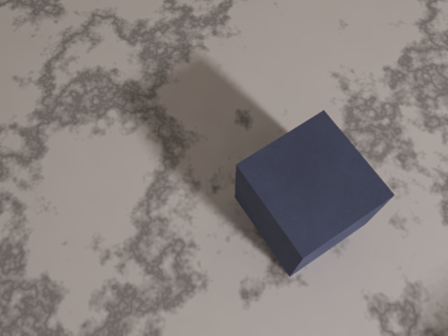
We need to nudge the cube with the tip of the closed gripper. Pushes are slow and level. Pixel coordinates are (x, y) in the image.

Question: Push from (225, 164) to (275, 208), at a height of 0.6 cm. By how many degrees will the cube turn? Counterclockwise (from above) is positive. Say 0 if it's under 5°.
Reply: 30
